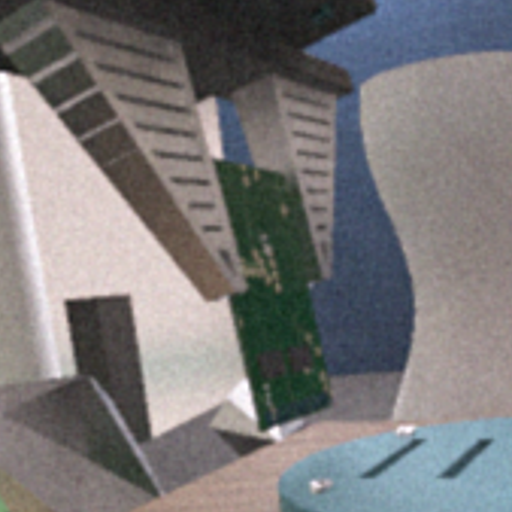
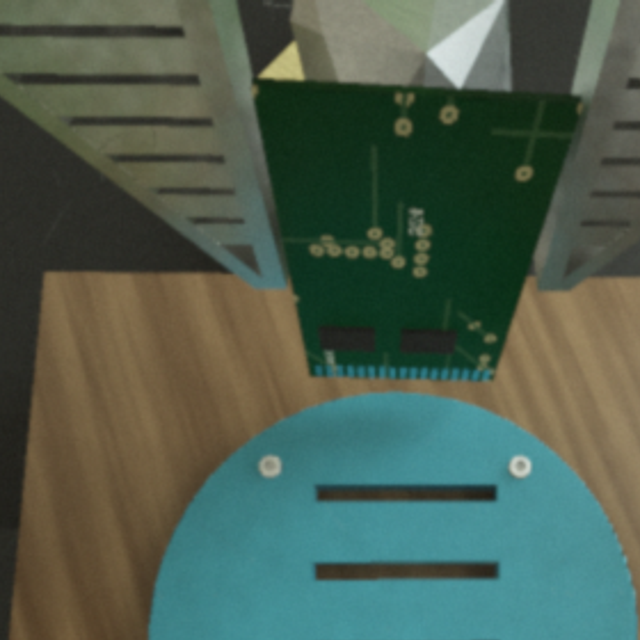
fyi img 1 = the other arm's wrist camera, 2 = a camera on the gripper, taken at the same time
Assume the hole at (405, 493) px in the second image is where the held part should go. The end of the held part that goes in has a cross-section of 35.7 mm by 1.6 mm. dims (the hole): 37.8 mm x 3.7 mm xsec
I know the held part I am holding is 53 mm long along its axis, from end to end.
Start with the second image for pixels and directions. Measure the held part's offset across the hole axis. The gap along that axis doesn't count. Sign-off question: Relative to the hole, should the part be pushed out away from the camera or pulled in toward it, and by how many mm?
In toward the camera, 21.2 mm

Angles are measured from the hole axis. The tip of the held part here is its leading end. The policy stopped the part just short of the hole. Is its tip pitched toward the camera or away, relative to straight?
Its tip is pitched toward the camera.

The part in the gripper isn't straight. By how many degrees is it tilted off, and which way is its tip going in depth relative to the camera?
9°, tip toward the camera

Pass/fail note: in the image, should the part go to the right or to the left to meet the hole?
To the right

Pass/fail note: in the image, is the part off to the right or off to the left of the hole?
Off to the left

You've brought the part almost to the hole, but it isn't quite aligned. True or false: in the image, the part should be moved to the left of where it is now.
False
